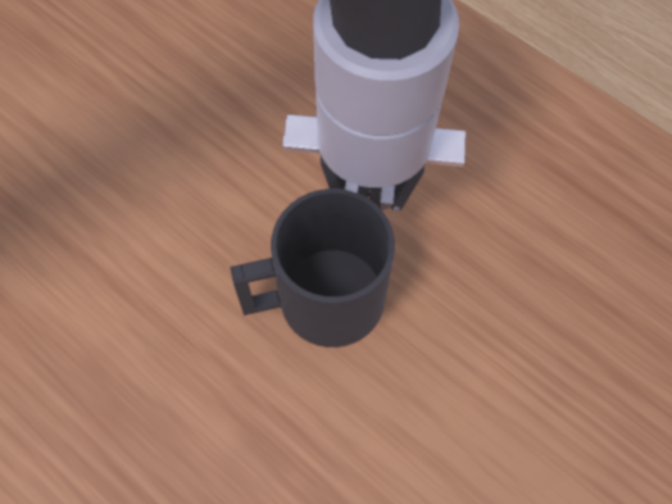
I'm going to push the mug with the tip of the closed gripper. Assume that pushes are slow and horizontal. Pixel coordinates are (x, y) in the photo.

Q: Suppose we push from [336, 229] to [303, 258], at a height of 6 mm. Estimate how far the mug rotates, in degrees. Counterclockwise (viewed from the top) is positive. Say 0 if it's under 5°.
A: 17
